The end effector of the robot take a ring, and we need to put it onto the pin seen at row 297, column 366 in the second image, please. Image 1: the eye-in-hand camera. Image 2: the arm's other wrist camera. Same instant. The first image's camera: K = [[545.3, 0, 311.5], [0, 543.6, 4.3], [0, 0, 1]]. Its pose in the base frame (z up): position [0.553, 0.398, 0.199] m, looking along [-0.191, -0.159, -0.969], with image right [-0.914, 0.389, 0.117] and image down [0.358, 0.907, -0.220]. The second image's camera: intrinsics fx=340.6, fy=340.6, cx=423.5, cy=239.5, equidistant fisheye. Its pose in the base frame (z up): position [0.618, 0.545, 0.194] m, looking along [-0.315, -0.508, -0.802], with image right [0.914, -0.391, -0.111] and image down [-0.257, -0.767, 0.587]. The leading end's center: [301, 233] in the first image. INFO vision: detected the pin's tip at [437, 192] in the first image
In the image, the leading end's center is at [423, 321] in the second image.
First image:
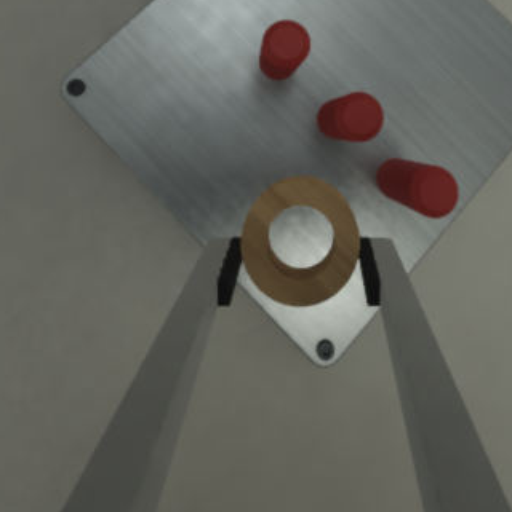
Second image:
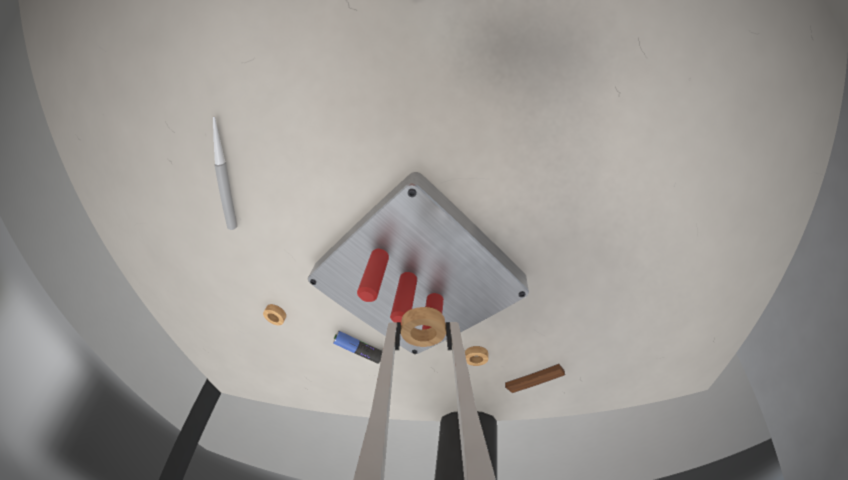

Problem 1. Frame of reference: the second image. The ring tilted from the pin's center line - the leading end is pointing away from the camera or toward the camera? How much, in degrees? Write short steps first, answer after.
Leading end at [423, 321]
10 mm back along its center line: [423, 336]
If it were straight, that would be at [421, 336]
The difference has a component of 0.5 px toward the camera
At about 1.2 px/mm, that's 0.5 / 1.2 = 0.4 mm
Its tail end leans asin(0.4 / 10) = 2° that way, so its leading end points away from the camera
Final answer: Away, 2°

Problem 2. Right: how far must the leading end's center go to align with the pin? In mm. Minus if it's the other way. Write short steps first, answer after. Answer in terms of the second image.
Leading end at [423, 321], pin at [366, 297]
Gap along the axis ≈ 19.2 mm
Pushed straight on, it lands at [427, 295]
Its miss has a component of 58.9 px right
Scale that way ≈ 1.73 px/mm
Offset = 58.9 / 1.73 = 34.0 mm
Final answer: -34.0

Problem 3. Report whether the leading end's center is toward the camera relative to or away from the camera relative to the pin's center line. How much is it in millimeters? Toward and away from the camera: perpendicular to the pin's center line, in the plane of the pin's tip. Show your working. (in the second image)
The second image: leading end at [423, 321], pin at [366, 297]
The first image: leading end at [301, 233], pin at [437, 192]
Let g be the gap along the axis, d the offset away from the second image's camera, and s the offset to the right in the second image
s ≈ 34.1 mm
In the second image it looks 3.2 mm out along the axis: 0.75 g + 0.66 d - 0.07 s = 3.2
In the first image it looks 16.5 mm across the axis (down is positive): -1.0 d + 0.1 s = 16.5
Solving: g = 19.0 mm, d = -13.1 mm
Final answer: Toward, 13.1 mm
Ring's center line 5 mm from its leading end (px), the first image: [300, 238]
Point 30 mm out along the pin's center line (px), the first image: [488, 210]
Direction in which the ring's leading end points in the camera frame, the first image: [0.00, 0.20, 0.98]
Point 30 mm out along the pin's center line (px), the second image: [353, 336]
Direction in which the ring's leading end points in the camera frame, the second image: [-0.01, -0.58, 0.82]
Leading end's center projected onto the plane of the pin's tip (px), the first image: [293, 218]
